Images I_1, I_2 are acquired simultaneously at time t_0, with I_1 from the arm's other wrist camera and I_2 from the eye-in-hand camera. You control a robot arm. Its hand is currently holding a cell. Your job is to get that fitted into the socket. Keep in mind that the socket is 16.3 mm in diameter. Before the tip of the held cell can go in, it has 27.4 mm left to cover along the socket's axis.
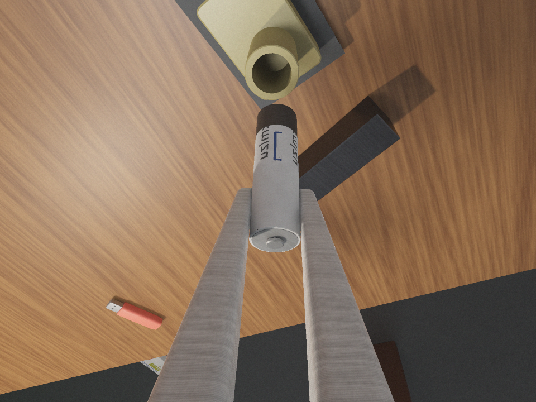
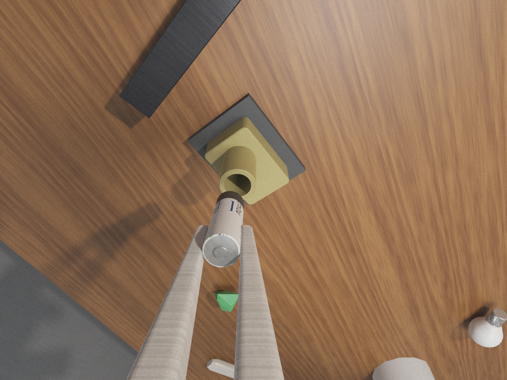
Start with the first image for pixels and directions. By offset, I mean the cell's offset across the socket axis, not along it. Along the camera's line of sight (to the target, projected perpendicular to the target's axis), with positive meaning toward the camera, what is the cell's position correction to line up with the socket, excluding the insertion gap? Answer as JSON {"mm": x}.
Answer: {"mm": 6.7}
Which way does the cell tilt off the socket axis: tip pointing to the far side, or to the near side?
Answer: near side
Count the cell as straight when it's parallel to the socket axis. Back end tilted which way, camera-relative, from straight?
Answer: Away from the camera.
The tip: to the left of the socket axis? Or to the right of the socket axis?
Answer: right
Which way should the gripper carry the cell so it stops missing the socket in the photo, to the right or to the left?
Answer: It should carry it to the left.
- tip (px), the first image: (276,119)
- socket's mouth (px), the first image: (271,74)
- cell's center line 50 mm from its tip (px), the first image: (274,241)
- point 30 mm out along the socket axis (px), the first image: (269,103)
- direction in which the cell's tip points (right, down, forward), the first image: [0.03, -0.81, 0.58]
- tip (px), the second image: (230,203)
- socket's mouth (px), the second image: (237,185)
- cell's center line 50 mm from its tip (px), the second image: (221,251)
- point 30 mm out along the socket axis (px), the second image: (235,217)
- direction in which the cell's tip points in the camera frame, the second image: [0.00, -0.32, 0.95]
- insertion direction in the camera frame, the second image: [0.00, -0.57, 0.82]
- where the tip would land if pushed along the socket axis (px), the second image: (233,175)
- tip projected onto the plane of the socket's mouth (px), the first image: (277,90)
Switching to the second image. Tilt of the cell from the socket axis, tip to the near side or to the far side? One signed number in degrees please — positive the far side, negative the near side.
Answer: 16
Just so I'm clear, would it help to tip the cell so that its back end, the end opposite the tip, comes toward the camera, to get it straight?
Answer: No
